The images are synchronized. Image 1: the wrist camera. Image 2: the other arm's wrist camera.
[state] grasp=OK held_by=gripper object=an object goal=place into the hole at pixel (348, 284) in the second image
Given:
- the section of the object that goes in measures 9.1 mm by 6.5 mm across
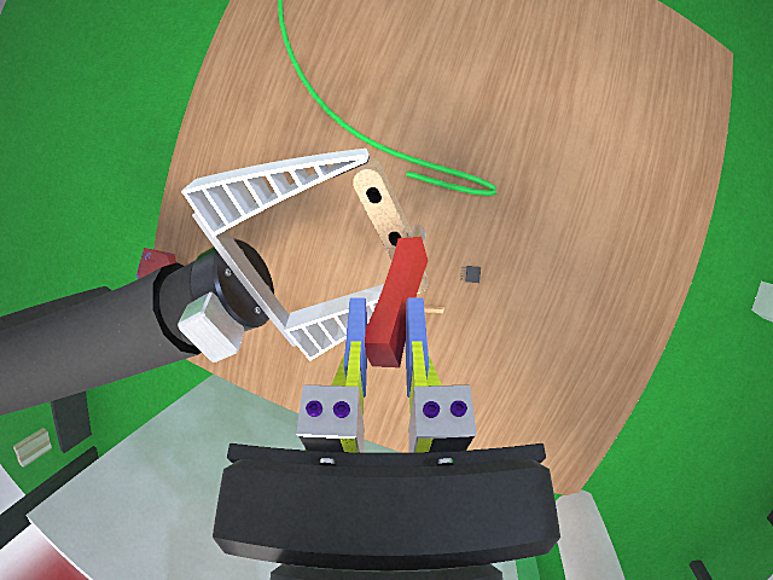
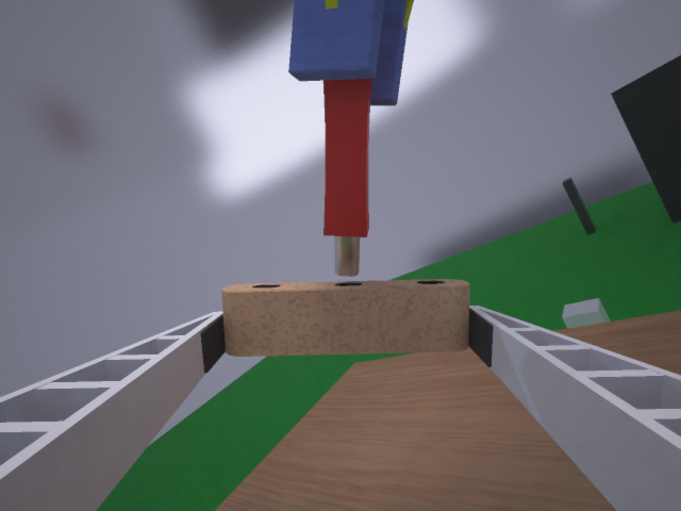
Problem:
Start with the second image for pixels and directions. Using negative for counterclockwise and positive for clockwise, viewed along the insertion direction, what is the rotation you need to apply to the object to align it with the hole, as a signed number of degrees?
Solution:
-7.8°
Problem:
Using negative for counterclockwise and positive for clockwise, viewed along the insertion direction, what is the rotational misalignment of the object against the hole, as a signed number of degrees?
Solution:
+7.8°
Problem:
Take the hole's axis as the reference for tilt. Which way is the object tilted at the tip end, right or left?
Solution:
Left
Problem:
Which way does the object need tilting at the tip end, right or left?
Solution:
Right
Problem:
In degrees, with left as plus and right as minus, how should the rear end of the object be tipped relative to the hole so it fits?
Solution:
+1.6°
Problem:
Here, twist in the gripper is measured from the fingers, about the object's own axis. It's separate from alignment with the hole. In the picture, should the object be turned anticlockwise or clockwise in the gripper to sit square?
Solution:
clockwise
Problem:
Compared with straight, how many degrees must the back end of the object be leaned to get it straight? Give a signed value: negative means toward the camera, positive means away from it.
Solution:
+16.7°
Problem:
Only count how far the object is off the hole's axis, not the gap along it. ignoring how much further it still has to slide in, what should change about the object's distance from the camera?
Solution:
make it closer
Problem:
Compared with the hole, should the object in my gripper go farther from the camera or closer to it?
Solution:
It should go closer to the camera.
